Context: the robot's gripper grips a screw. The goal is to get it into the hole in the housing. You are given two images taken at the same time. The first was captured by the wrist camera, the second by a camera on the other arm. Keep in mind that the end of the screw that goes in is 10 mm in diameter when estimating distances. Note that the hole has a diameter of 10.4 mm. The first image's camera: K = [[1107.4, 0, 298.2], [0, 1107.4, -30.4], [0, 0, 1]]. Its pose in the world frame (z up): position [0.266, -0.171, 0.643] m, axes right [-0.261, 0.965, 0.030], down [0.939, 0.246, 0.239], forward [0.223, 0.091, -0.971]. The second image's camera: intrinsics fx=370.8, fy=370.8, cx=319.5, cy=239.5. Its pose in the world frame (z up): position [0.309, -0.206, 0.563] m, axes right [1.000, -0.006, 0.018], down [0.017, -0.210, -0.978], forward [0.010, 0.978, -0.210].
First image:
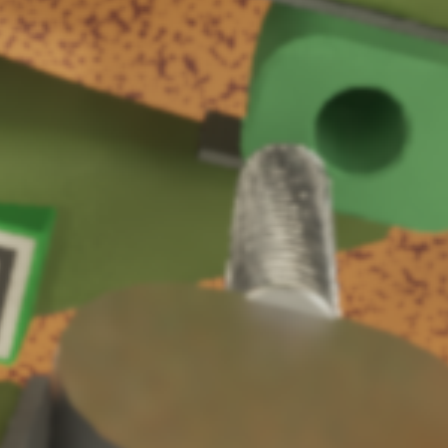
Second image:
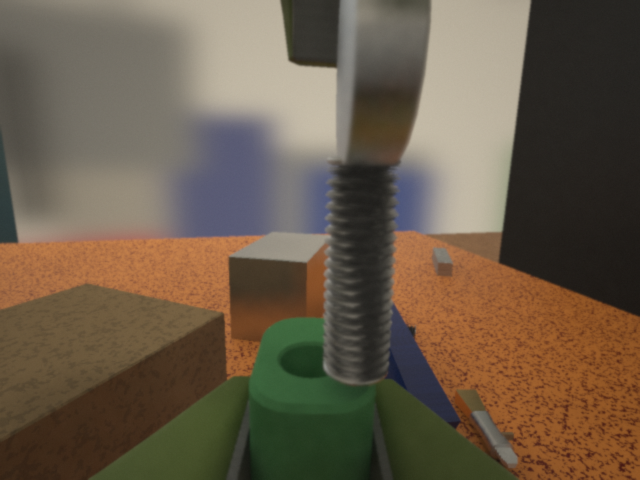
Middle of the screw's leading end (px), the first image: (284, 183)
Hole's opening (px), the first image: (360, 132)
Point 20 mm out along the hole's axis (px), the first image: (373, 216)
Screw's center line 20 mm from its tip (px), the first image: (282, 275)
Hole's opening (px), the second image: (311, 358)
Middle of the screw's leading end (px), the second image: (355, 367)
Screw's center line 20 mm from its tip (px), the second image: (360, 238)
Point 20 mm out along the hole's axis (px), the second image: (313, 243)
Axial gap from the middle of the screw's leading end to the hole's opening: 2.7 mm
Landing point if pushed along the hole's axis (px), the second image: (354, 383)
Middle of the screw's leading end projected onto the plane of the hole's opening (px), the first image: (284, 173)
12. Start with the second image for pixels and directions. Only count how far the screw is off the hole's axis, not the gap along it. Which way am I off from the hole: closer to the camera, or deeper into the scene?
Closer to the camera.
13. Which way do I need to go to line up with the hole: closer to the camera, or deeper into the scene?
Deeper into the scene.
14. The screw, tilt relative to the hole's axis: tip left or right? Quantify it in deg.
1° right
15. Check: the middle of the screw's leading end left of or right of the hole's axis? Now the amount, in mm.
7.1 mm right
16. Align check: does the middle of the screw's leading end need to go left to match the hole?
Yes
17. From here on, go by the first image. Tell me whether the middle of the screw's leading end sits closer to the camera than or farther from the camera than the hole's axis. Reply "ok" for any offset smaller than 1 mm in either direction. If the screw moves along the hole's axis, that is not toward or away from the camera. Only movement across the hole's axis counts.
Farther
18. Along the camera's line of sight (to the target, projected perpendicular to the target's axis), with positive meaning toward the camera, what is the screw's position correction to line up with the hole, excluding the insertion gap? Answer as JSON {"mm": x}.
{"mm": 4.2}
